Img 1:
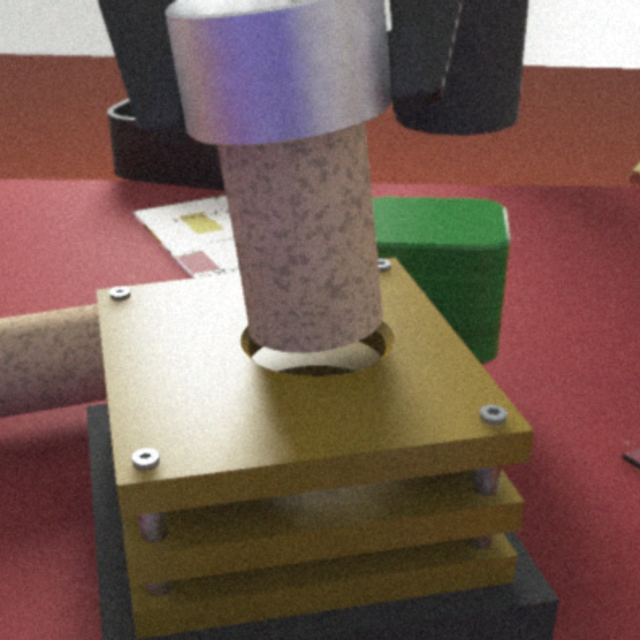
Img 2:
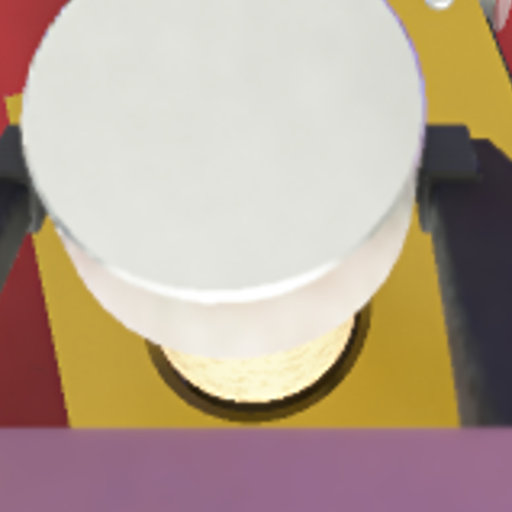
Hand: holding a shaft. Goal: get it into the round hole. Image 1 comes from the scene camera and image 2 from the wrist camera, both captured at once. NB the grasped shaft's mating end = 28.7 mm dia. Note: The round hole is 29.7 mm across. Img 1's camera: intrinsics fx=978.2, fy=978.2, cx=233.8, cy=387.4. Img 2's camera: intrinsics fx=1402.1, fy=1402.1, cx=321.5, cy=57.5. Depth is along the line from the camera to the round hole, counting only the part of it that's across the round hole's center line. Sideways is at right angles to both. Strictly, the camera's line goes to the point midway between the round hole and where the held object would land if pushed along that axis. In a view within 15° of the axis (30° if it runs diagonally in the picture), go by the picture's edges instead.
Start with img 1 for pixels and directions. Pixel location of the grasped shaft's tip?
[315, 320]
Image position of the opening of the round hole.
[316, 337]
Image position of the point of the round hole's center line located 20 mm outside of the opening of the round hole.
[316, 251]
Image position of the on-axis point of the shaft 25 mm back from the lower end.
[300, 209]
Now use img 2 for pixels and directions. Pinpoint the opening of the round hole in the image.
[256, 305]
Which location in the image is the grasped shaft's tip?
[253, 298]
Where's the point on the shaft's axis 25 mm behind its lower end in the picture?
[245, 240]
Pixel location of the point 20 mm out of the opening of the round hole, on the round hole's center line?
[232, 261]
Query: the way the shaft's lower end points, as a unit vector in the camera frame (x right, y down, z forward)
[0.00, 0.44, 0.90]
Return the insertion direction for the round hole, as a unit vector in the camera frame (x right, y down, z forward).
[0.11, 0.44, 0.89]
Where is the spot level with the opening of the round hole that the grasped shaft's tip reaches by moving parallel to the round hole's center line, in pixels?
[258, 306]
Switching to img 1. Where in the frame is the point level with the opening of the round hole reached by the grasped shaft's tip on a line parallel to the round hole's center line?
[315, 337]
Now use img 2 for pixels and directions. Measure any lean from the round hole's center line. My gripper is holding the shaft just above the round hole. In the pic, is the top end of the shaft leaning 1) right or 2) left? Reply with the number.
1
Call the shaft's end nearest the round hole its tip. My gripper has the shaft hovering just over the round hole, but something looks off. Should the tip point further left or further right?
Further right.
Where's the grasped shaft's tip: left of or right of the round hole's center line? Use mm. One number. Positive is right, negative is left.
+0.2
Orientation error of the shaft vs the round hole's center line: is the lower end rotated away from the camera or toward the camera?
away
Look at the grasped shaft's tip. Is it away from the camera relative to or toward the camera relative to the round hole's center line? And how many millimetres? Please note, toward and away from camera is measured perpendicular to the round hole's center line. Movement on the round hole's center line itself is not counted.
0.3 mm toward
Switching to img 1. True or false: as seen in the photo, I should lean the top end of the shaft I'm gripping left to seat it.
False
